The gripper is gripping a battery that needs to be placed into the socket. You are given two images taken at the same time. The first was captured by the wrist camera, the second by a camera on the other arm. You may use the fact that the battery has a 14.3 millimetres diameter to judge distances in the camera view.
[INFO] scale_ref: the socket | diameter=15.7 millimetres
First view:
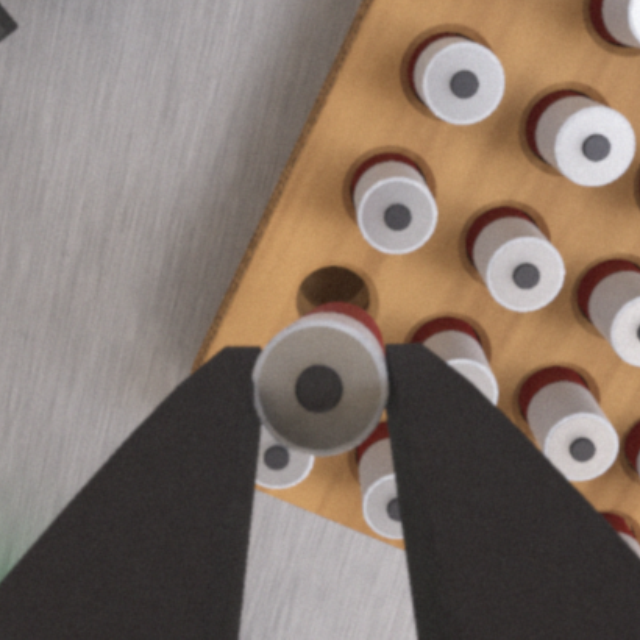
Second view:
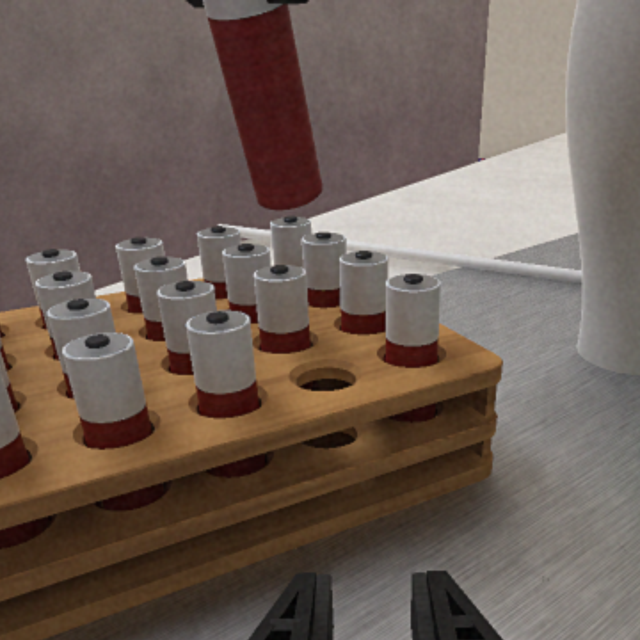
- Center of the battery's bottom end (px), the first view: (338,347)
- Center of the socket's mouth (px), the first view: (333,304)
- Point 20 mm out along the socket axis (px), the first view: (335,340)
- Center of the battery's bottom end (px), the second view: (290,194)
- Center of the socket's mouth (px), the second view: (325,374)
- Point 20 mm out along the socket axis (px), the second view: (322,299)
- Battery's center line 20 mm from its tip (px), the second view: (267,96)
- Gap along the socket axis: 46 mm
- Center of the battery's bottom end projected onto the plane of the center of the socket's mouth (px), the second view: (303,387)
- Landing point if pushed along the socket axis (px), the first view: (333,262)
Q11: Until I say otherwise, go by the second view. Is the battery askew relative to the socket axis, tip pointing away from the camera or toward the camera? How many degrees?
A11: 15.3° away
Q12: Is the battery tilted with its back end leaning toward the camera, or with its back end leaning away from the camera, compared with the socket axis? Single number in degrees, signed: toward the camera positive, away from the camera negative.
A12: +15.3
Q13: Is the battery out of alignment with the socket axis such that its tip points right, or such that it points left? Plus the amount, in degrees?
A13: 8.4° right
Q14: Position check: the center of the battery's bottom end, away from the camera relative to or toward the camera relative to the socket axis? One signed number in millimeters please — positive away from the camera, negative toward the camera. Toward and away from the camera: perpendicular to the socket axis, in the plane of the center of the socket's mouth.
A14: -7
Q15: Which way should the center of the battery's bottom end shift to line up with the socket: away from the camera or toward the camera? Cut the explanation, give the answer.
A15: Away
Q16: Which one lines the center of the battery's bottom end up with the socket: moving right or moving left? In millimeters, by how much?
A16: 6 mm right
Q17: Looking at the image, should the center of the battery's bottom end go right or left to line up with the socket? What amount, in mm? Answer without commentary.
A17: 6 mm right
